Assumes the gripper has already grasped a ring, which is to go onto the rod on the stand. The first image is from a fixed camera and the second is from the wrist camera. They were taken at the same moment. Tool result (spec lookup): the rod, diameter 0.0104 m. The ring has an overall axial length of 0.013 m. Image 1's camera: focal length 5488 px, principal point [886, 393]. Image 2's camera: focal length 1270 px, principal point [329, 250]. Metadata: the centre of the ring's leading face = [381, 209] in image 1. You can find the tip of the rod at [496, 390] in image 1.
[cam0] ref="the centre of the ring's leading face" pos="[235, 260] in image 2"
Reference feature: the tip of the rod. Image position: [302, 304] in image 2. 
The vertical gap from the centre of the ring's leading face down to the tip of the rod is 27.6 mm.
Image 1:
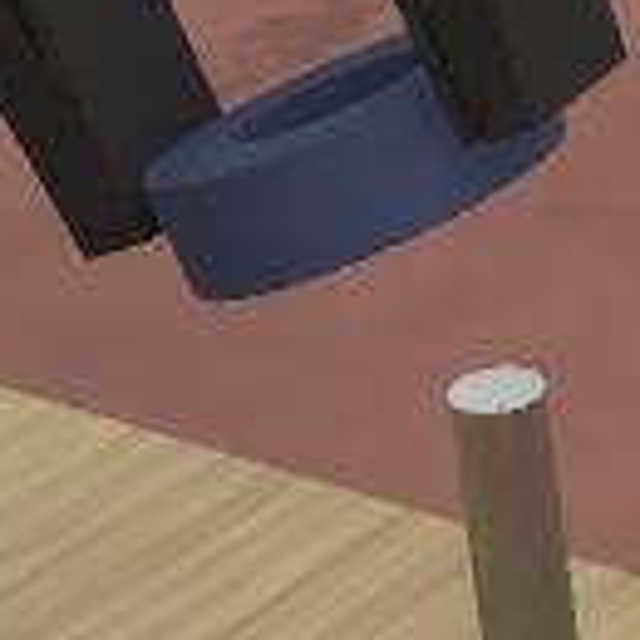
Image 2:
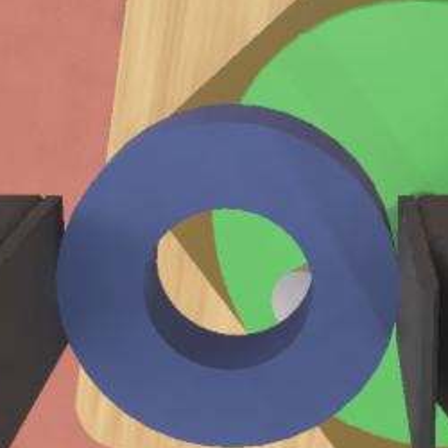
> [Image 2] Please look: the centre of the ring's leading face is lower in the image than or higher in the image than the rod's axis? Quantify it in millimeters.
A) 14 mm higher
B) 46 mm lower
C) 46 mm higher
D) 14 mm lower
A

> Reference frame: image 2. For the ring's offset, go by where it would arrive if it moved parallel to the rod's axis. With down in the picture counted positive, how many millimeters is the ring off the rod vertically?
-14 mm

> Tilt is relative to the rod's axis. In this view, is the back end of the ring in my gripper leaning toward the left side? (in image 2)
No

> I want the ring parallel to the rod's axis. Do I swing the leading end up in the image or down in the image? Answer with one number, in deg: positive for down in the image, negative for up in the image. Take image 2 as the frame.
1.5

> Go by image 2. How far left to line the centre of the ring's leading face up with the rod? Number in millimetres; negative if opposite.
2
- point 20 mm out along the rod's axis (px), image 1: [474, 220]
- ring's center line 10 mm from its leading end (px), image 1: [340, 121]
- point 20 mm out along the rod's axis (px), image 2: [248, 343]
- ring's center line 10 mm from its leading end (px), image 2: [229, 284]
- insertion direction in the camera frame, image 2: [0.36, -0.24, 0.90]
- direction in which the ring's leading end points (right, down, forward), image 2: [0.00, -0.28, 0.96]
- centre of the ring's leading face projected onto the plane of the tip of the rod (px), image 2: [313, 216]
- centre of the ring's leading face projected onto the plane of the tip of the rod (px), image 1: [415, 448]

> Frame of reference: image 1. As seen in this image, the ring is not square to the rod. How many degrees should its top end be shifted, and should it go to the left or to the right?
16.7 degrees, to the right

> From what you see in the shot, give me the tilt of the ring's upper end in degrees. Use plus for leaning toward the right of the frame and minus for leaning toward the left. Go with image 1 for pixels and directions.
-16.7°

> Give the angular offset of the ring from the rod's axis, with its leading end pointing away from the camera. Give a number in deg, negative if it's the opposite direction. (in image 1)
-13.2
